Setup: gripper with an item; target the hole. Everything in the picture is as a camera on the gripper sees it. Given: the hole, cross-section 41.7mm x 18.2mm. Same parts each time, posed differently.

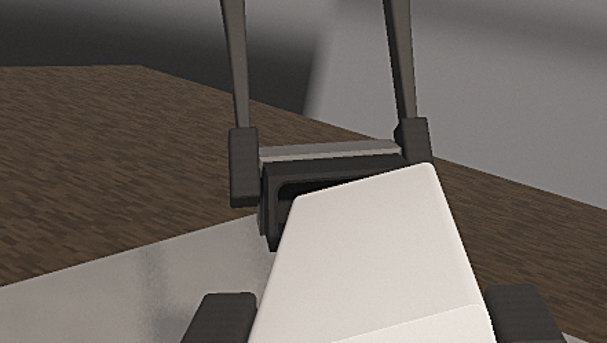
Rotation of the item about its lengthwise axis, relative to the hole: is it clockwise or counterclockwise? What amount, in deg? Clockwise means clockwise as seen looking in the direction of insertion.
13.6° counterclockwise
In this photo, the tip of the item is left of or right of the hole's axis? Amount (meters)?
0.0003 m right
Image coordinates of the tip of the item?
[369, 208]

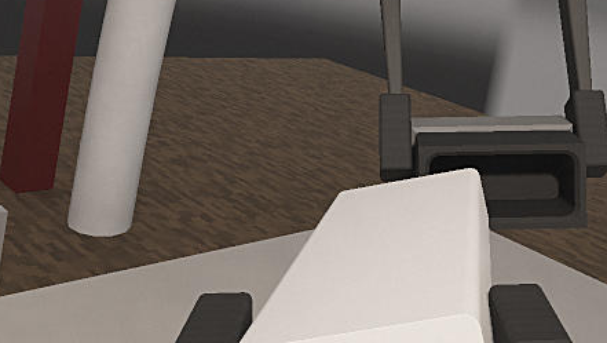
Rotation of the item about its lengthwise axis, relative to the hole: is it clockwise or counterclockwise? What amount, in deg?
10.8° counterclockwise
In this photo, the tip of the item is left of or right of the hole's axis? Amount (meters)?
0.0261 m left
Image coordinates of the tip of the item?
[411, 209]

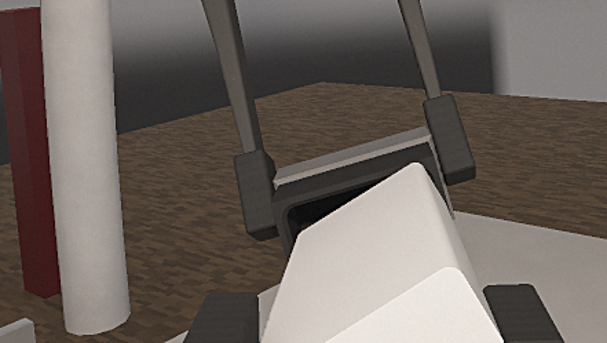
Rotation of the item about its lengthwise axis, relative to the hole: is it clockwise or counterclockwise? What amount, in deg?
15.3° counterclockwise
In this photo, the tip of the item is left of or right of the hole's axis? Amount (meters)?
0.0022 m right
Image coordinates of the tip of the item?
[372, 223]

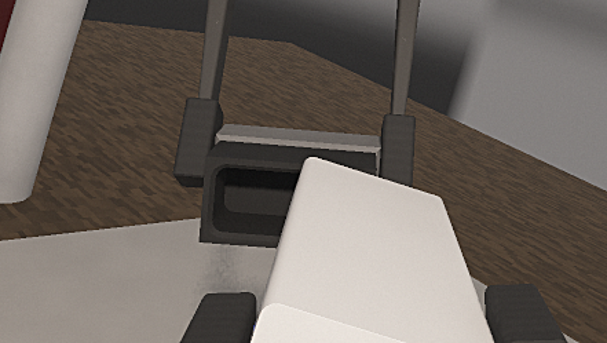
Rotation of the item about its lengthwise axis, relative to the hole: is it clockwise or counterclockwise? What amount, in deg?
13.3° clockwise
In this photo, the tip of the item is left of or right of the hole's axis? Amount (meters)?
0.0215 m right
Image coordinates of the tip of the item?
[366, 205]
